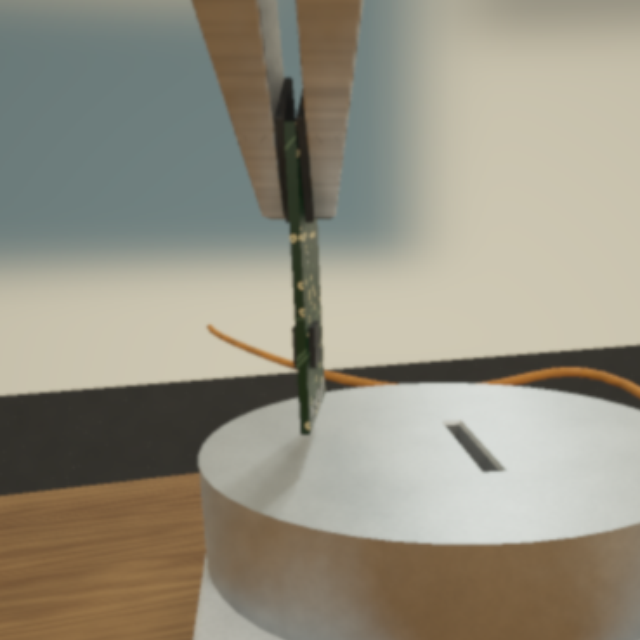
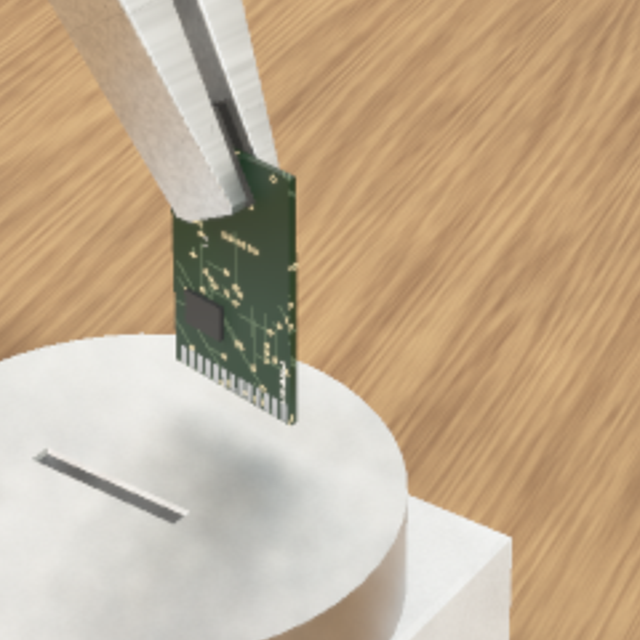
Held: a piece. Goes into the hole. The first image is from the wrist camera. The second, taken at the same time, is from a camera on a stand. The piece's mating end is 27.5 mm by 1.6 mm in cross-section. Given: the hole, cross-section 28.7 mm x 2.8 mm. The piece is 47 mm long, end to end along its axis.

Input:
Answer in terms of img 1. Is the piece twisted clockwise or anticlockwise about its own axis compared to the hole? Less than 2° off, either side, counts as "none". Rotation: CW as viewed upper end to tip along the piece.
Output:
Clockwise

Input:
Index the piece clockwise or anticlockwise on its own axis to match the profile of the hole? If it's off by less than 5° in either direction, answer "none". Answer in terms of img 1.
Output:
Anticlockwise

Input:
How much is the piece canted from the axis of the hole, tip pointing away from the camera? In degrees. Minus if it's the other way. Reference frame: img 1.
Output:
-1

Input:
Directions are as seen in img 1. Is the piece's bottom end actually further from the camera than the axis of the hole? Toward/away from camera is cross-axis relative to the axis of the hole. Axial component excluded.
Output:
Yes
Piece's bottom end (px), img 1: (314, 413)
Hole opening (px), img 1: (470, 443)
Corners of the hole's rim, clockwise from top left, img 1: (444, 421), (458, 421), (502, 469), (485, 471)
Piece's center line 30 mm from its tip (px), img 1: (305, 238)
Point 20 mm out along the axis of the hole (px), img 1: (473, 331)
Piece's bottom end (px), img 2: (235, 391)
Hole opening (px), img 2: (108, 484)
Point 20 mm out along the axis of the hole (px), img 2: (101, 383)
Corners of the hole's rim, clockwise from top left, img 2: (36, 458), (47, 450), (184, 512), (173, 521)
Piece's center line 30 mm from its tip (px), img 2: (232, 238)
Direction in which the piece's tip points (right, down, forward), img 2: [0.05, 0.88, 0.47]
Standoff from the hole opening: 5.4 mm
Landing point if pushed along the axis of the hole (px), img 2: (236, 417)
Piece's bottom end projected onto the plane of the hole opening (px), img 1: (315, 442)

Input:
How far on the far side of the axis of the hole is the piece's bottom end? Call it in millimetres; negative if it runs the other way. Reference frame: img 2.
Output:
17.2

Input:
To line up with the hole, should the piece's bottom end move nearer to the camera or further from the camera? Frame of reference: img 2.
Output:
Nearer
